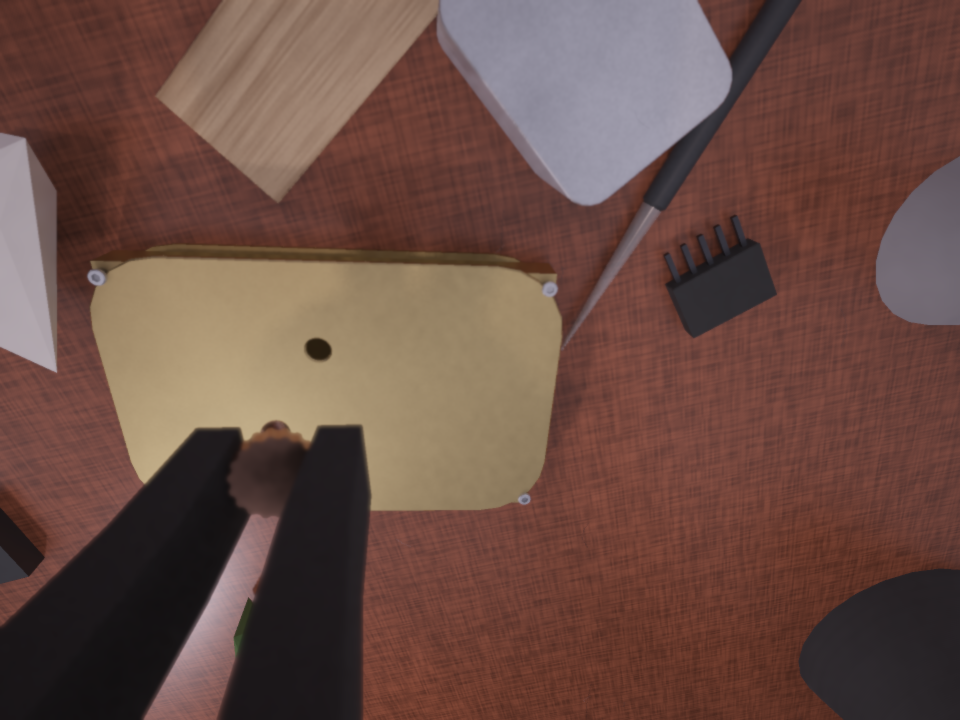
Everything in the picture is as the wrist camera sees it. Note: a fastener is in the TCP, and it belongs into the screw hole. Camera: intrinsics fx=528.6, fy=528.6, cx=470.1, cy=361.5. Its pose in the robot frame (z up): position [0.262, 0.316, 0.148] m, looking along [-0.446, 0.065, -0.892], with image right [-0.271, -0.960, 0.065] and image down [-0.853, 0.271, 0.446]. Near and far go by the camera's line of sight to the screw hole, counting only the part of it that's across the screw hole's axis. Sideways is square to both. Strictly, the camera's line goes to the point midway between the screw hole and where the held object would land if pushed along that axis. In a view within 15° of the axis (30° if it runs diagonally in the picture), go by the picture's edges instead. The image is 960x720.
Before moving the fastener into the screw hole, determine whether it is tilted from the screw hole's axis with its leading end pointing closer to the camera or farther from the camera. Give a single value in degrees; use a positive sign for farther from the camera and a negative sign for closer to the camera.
20
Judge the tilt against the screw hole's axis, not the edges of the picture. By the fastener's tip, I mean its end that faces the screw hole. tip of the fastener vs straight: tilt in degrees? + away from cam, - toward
+20°
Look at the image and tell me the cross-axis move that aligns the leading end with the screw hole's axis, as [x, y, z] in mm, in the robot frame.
[-1.3, 0.0, 0.0]
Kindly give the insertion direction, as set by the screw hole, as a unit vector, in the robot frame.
[0.00, 0.00, -1.00]
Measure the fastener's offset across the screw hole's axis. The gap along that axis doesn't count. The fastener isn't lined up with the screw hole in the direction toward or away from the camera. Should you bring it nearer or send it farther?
Farther
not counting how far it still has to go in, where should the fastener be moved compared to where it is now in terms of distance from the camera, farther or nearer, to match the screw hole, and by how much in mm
farther, 1 mm
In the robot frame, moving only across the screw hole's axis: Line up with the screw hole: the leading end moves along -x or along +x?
-x
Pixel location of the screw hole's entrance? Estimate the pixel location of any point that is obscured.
(318, 350)
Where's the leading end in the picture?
(275, 433)
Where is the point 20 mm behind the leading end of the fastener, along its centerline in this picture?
(275, 472)
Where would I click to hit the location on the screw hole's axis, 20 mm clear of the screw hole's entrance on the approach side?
(302, 385)
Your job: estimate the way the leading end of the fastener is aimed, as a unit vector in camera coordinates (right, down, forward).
[-0.34, -0.21, 0.92]
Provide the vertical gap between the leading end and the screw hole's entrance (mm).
42 mm
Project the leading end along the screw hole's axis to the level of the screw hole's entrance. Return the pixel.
(316, 346)
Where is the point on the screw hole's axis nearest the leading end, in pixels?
(278, 438)
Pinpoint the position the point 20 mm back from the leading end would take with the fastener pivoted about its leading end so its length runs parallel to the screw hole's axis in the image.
(244, 500)
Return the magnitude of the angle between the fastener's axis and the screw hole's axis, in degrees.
21 degrees
